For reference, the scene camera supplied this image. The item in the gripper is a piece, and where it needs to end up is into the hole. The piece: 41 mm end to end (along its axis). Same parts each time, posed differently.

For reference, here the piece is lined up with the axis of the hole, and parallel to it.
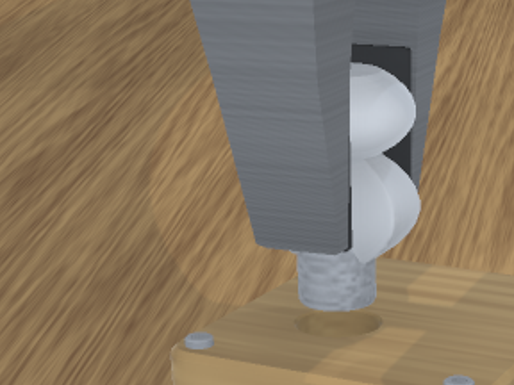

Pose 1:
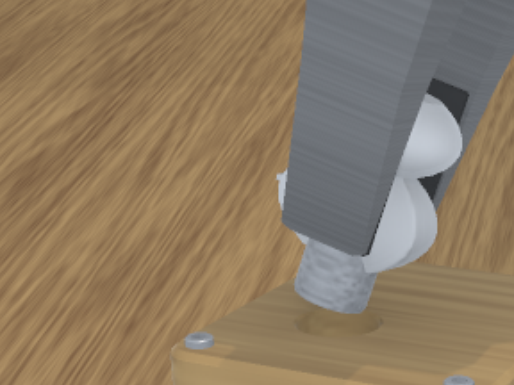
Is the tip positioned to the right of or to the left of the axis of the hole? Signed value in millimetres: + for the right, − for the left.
-1.6

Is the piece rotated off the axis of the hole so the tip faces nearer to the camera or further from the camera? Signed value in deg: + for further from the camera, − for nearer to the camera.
-1

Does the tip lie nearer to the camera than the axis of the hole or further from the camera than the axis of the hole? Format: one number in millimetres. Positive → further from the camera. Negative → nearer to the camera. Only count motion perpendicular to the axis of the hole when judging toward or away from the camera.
6.8
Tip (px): (329, 298)

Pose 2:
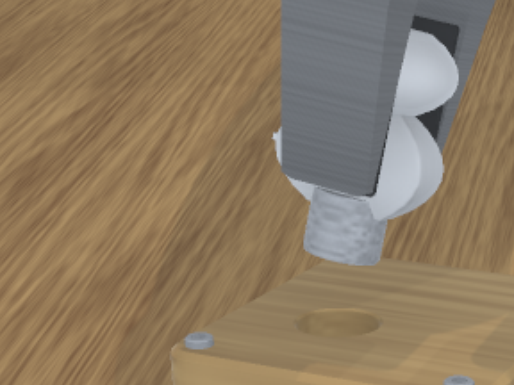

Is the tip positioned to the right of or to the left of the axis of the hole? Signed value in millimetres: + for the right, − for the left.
0.8

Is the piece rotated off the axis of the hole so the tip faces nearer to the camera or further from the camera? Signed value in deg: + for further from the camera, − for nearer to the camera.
-5

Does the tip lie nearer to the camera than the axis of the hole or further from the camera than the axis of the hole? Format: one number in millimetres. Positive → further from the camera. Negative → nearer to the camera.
2.4
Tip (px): (340, 255)

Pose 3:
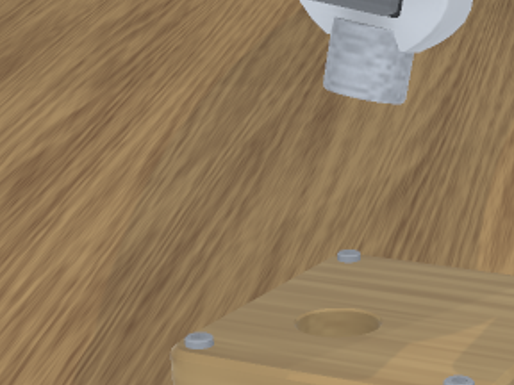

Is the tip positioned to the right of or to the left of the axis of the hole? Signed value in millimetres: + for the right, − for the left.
5.4

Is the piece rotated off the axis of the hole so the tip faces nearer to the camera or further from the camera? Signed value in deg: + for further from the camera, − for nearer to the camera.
-3

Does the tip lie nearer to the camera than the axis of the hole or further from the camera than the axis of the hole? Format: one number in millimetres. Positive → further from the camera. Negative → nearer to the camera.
-2.1
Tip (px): (363, 95)

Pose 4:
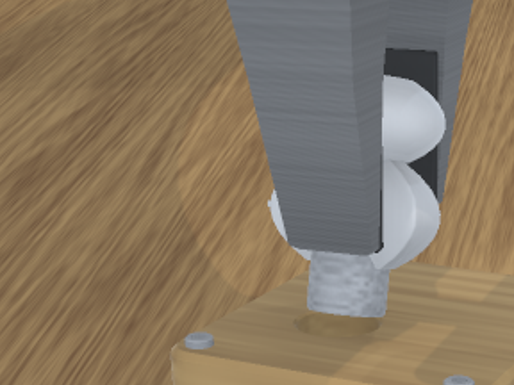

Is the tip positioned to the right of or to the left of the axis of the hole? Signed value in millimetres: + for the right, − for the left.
1.5

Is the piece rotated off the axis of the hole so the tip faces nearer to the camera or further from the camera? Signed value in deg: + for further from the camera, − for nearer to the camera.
-14

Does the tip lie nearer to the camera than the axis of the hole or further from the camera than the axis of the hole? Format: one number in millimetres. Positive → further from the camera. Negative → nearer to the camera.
-6.2
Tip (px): (346, 312)

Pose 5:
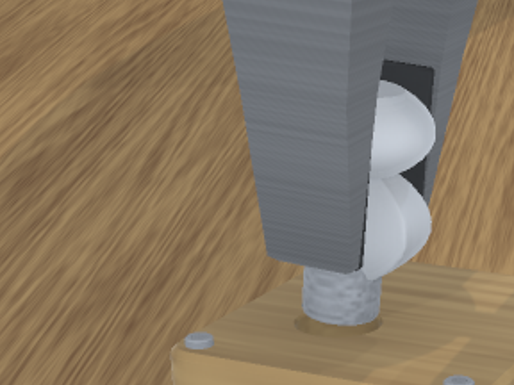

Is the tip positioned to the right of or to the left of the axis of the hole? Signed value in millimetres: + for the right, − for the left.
0.5

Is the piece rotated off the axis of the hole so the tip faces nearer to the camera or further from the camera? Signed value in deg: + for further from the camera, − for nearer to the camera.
2

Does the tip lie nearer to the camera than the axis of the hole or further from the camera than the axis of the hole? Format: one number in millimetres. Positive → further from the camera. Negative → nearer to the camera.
-0.3
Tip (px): (340, 311)

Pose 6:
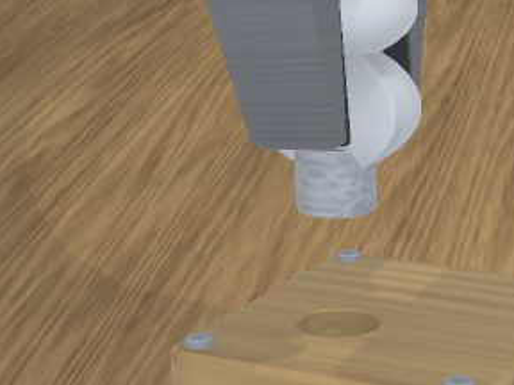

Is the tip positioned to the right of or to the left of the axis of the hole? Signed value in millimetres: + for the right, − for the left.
0.2

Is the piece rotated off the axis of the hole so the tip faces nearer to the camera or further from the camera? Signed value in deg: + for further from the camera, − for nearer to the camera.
0

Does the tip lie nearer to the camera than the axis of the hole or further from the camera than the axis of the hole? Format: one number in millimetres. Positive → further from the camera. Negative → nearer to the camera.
-0.1
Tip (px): (336, 208)

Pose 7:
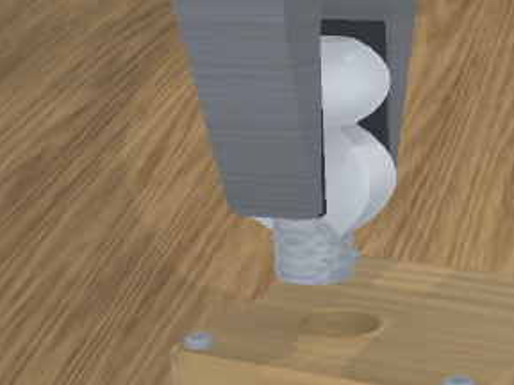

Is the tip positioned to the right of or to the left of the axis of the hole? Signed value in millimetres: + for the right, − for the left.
-4.0

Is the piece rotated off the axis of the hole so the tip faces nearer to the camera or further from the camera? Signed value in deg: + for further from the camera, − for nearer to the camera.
-3

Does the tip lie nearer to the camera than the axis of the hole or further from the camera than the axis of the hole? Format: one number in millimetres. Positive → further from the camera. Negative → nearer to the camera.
-0.5
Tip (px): (315, 275)
